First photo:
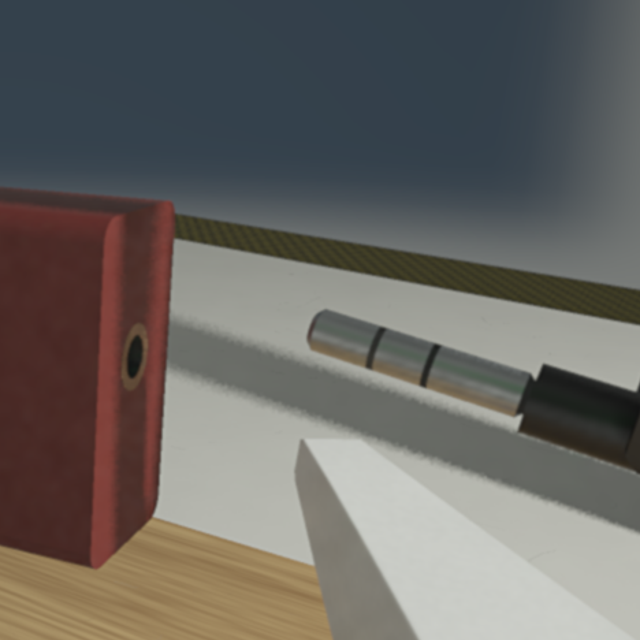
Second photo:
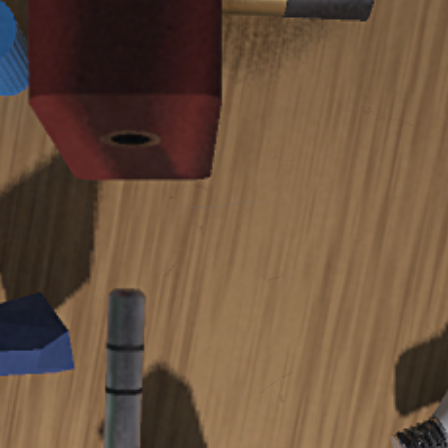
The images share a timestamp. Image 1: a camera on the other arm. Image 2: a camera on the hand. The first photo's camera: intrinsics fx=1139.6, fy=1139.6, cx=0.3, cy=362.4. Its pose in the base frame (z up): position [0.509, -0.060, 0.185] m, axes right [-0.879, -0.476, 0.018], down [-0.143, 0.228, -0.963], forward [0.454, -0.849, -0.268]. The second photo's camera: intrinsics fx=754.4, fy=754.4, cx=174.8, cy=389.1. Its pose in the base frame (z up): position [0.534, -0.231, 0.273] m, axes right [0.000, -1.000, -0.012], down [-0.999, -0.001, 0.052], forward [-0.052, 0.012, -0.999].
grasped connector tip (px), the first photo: (312, 327)
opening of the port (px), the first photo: (134, 356)
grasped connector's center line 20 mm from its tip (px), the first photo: (453, 373)
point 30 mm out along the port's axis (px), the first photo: (328, 386)
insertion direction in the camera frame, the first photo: [-0.88, -0.14, 0.45]
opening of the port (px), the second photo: (130, 139)
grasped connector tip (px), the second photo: (127, 289)
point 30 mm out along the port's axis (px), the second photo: (131, 310)
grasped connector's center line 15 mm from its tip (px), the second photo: (124, 377)
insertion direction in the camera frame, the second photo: [0.00, -1.00, -0.05]
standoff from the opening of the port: 27.0 mm
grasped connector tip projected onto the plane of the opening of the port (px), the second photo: (126, 125)
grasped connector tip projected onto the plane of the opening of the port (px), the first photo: (137, 305)

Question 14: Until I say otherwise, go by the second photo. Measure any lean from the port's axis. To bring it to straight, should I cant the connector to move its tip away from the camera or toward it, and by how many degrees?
Tip away from the camera, 10°

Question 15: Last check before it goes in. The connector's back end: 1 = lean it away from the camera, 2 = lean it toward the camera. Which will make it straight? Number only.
2

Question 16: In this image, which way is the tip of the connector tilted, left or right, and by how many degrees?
Right, 2 degrees

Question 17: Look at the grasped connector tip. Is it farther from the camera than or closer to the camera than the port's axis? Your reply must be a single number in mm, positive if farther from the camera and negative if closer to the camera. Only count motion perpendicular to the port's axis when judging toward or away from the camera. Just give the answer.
-8.3

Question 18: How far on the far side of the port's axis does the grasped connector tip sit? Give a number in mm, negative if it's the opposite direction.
-8.3

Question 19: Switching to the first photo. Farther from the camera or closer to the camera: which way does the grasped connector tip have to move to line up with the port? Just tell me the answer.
farther

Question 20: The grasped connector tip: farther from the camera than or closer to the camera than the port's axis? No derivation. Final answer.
closer
